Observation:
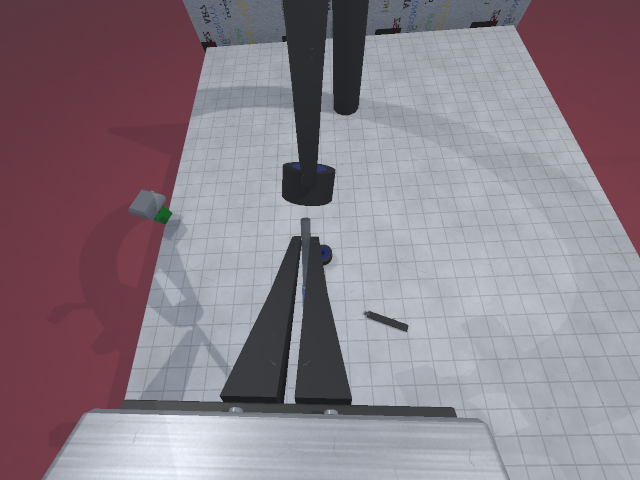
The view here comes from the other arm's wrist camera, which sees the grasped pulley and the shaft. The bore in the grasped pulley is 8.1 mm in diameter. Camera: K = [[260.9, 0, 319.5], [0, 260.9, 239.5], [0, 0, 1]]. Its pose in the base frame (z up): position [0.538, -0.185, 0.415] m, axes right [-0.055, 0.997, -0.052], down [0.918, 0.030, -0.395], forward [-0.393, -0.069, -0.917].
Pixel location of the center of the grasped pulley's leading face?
(307, 197)

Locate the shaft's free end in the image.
(305, 219)

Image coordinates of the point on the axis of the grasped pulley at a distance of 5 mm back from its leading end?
(307, 190)

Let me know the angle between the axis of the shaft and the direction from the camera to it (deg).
69

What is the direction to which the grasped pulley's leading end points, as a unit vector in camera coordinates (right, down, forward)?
[-0.10, 0.89, 0.45]

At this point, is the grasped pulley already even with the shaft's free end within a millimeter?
no

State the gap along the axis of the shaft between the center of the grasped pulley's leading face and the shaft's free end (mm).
15.5

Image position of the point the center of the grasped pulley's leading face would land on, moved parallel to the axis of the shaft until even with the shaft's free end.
(307, 219)

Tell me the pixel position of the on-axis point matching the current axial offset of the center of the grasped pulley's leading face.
(304, 198)

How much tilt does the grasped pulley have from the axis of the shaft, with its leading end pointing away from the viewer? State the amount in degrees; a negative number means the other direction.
1

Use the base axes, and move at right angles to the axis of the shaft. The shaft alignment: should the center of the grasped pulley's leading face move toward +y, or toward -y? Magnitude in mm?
1.5 mm -y

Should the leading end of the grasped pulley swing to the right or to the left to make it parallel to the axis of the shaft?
right

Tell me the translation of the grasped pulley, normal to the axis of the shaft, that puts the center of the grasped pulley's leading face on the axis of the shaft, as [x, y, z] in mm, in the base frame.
[0.1, -1.5, 0.1]

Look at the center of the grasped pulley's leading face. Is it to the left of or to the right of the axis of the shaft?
right

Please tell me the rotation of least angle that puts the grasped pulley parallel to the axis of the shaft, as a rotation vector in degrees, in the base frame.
[4, 0, 4]

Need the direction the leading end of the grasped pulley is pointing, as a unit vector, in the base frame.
[0.65, -0.10, -0.76]
